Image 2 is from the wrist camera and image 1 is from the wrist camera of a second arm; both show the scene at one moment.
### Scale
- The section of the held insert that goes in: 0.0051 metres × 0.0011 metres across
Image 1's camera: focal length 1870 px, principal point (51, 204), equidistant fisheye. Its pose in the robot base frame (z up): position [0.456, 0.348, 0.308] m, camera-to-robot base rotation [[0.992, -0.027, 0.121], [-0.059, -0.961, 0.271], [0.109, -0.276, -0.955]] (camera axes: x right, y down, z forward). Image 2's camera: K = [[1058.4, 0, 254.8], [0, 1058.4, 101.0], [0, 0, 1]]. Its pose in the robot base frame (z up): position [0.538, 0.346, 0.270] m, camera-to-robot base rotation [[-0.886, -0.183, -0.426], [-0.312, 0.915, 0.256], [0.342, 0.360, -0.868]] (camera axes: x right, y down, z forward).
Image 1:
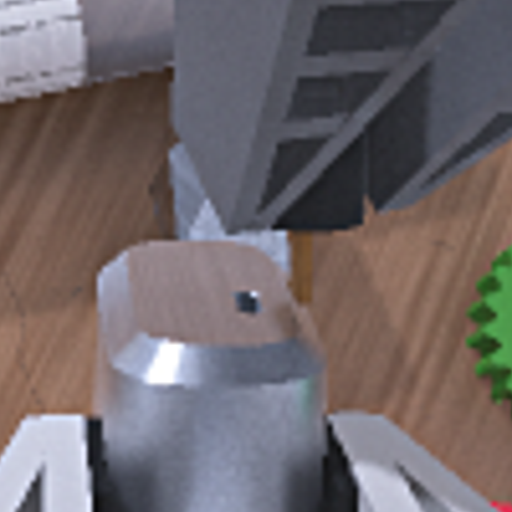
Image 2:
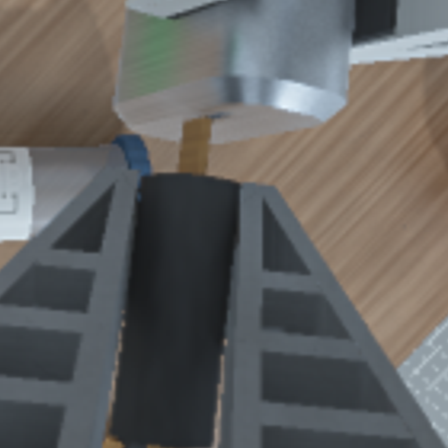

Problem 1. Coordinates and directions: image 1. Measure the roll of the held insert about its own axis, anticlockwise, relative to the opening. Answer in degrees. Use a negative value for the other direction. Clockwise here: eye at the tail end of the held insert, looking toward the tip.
1.4
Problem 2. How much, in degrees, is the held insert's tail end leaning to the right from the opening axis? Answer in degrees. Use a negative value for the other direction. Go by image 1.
-0.4
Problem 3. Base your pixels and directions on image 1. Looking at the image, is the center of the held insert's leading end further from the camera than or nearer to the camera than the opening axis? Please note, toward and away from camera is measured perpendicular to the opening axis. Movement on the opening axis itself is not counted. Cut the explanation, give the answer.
Nearer
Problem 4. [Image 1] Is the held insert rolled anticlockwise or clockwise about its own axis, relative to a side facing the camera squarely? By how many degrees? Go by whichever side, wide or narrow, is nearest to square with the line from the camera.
Hard to tell from this view: probably between 14.0° clockwise and 23.0° anticlockwise. I'd look again from closer, or from another side.
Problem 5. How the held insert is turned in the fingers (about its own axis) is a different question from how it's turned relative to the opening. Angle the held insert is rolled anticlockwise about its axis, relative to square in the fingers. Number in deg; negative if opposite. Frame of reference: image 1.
-27.7
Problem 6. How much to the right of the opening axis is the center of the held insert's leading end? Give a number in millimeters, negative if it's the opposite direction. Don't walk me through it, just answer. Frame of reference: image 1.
4
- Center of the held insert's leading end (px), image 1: (299, 295)
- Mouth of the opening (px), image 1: (249, 302)
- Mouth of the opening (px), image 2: (215, 117)
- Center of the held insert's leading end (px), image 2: (197, 119)
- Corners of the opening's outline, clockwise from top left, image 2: (196, 118), (222, 112), (236, 115), (209, 121)
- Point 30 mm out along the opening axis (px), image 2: (186, 387)
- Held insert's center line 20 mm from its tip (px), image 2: (176, 303)
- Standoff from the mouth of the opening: 1 mm
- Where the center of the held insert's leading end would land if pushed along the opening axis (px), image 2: (199, 108)
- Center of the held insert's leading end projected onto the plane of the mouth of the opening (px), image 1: (298, 311)
